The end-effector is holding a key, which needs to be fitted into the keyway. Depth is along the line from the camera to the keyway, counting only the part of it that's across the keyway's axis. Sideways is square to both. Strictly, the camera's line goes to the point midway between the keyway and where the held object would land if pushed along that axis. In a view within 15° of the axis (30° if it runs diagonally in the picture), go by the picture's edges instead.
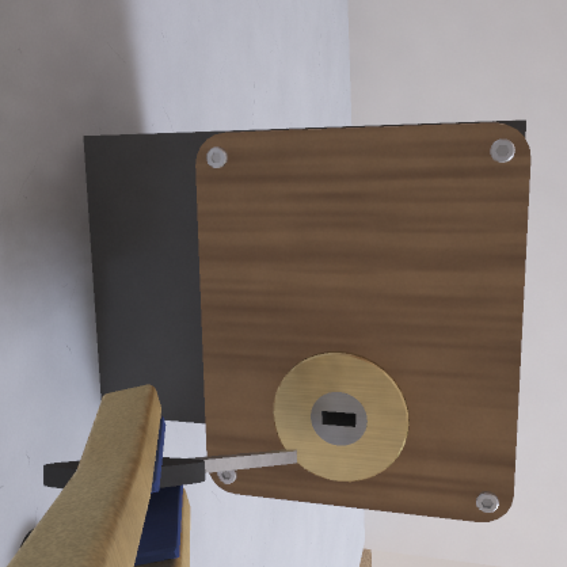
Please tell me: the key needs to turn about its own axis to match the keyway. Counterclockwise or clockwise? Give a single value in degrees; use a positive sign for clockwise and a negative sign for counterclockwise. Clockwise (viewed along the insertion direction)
10
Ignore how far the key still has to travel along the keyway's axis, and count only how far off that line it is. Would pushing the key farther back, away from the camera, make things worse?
Yes
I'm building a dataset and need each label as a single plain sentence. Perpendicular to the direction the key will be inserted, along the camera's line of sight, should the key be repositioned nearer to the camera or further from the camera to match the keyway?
It should be repositioned nearer to the camera.
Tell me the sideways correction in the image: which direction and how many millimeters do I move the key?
Right, 4.8 mm
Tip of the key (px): (293, 455)
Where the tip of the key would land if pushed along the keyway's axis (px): (303, 439)
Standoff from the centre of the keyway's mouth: 10.1 mm
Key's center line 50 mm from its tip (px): (108, 474)
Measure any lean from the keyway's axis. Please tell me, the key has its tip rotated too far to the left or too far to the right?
Too far to the right.
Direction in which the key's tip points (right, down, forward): [0.75, 0.05, 0.66]
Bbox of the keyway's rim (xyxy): [321, 410, 355, 427]
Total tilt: 33 deg
